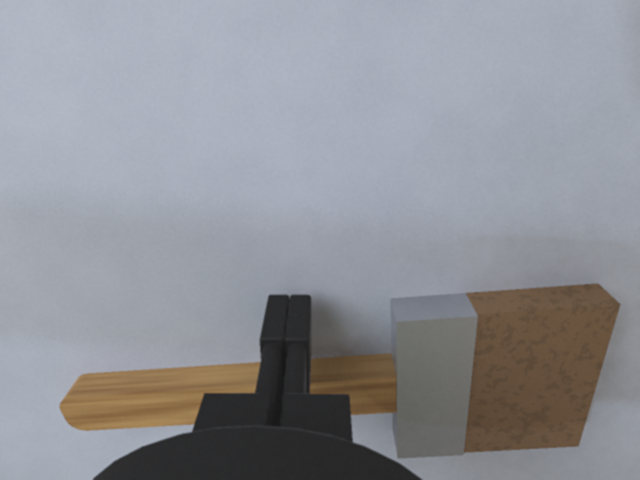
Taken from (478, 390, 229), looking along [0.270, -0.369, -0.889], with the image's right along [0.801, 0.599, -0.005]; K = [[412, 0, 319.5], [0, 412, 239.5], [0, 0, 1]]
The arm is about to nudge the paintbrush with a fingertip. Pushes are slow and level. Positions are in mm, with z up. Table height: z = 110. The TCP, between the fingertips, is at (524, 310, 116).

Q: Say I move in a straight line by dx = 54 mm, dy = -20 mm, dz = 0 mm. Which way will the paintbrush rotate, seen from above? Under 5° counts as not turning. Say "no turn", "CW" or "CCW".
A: CCW

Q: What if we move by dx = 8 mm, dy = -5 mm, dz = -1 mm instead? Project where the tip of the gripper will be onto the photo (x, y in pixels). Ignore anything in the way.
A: (301, 343)

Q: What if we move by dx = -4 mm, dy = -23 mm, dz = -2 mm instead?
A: (245, 356)

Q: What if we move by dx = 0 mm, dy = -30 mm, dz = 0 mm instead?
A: (244, 376)
